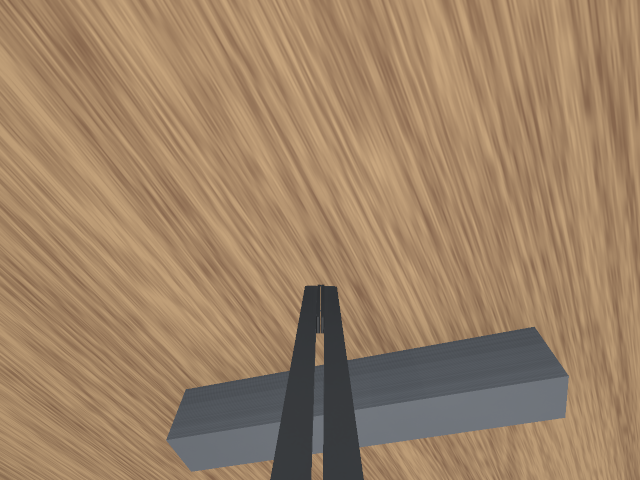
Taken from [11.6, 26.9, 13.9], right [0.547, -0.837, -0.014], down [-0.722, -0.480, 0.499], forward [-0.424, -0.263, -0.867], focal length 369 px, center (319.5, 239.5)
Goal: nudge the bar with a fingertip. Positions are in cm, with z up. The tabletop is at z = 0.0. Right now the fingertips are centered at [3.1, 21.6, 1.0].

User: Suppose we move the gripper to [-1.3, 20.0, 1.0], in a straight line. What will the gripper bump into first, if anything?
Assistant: Nothing

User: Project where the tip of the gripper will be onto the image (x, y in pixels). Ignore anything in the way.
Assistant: [299, 364]

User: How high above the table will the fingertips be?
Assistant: 1.0 cm

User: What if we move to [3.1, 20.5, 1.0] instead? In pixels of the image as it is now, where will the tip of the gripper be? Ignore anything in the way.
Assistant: [339, 302]

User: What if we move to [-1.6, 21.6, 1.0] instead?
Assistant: [269, 354]
